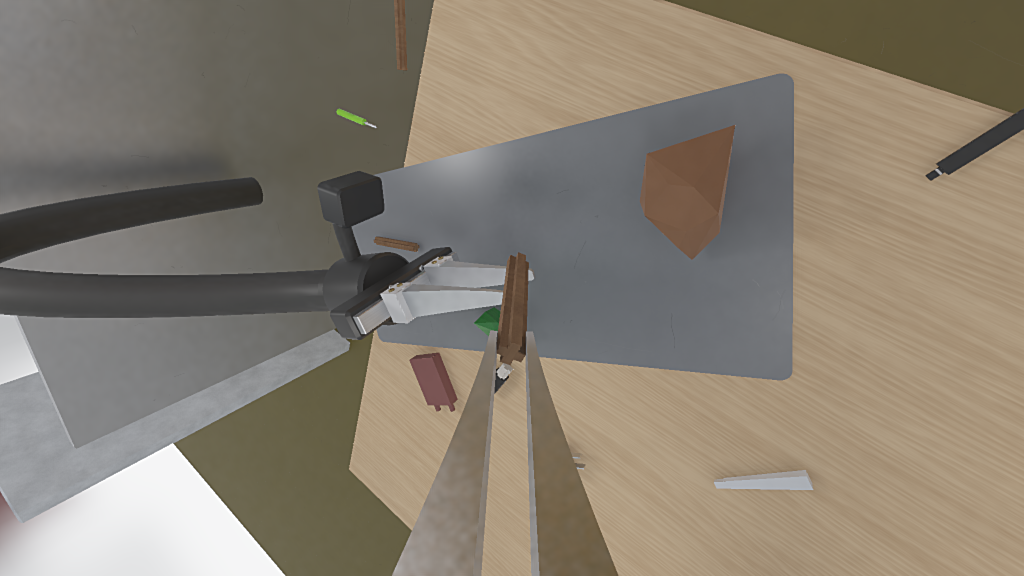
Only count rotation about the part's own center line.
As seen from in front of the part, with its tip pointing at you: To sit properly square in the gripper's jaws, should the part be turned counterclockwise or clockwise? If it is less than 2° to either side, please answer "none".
clockwise
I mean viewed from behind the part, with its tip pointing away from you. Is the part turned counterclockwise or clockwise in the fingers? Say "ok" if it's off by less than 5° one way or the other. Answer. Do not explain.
clockwise
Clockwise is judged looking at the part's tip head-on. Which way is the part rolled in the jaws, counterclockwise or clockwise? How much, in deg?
counterclockwise, 23°
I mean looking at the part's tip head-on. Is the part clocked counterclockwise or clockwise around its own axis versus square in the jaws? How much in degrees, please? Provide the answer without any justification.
counterclockwise, 23°
